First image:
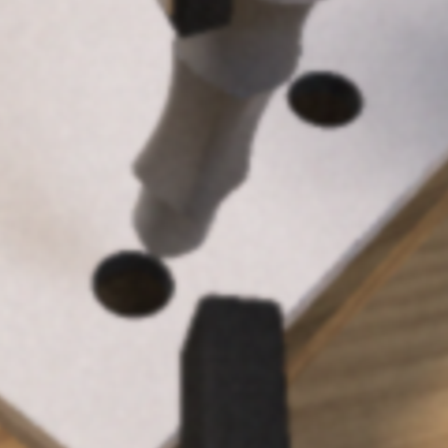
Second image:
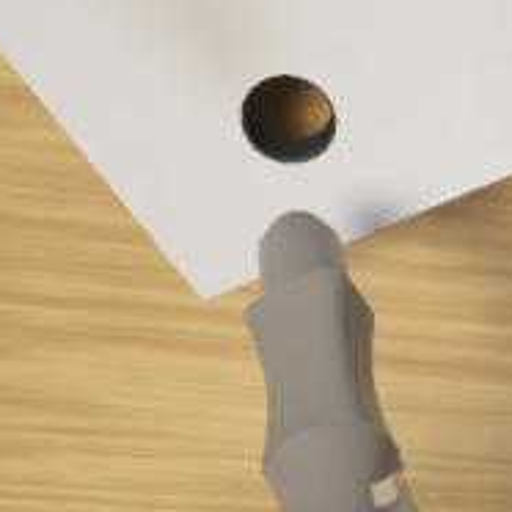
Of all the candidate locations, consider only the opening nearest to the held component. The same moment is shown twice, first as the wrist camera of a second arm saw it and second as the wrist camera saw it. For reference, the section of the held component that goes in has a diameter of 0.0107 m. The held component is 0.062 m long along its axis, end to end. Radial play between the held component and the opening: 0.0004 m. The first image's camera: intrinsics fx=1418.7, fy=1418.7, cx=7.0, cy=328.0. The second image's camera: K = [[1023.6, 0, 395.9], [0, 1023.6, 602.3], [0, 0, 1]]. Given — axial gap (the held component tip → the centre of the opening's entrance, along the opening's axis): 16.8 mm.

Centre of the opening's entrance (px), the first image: (133,283)
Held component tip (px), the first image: (164,237)
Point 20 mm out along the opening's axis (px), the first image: (143,201)
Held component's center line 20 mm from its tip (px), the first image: (201,142)
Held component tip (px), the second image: (297,234)
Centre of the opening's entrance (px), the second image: (288,121)
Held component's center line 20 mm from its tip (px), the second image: (315,352)
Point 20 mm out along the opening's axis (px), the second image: (281,220)
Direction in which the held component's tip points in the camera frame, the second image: [-0.15, -0.86, 0.49]
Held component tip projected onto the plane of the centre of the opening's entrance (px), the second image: (301,153)
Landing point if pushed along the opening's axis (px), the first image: (154,304)

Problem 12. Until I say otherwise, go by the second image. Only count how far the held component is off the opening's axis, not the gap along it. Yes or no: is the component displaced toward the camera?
No

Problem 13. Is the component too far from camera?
Yes

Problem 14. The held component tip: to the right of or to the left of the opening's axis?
Right

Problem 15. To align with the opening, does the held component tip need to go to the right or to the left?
Left

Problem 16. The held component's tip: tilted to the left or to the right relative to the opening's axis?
Left

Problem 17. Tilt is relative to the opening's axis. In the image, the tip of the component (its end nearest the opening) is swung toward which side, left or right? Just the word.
left

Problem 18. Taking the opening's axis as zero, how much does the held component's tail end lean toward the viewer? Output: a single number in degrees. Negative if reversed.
-1.2
